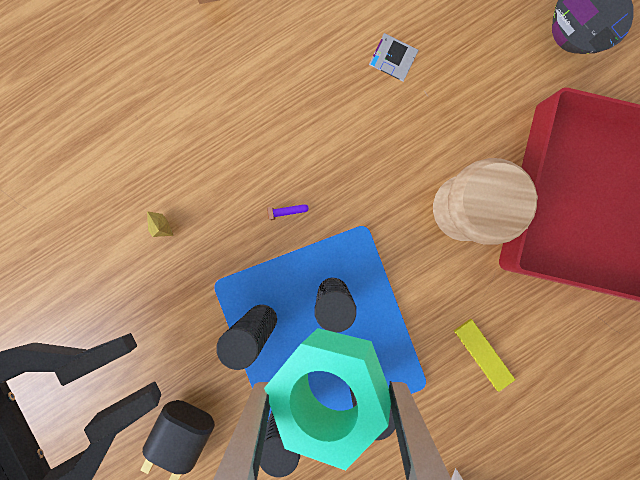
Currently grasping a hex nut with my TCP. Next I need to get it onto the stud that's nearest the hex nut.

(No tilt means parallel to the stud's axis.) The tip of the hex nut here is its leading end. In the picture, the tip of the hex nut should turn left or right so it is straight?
left
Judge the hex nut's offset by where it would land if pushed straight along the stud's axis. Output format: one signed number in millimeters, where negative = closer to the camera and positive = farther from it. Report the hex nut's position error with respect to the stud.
17.0
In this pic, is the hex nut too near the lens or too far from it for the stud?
Too far
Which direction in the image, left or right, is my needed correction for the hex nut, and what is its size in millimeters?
Right, 2.9 mm
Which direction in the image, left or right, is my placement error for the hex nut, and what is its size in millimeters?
Left, 2.9 mm
